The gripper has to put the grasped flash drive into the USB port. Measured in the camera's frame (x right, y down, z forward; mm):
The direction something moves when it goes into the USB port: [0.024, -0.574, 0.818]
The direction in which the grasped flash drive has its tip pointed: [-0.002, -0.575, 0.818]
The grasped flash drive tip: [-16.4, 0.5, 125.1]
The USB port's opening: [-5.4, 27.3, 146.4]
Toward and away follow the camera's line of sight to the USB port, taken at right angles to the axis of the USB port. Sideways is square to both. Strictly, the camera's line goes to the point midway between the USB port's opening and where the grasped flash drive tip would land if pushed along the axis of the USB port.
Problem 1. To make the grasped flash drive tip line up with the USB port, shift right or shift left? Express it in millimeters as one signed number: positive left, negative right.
-16
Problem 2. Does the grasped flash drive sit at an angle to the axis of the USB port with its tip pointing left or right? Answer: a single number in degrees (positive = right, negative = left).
-2
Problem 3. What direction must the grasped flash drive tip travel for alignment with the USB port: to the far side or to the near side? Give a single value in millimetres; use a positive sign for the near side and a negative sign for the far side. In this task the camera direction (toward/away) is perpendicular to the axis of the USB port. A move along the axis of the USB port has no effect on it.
-32
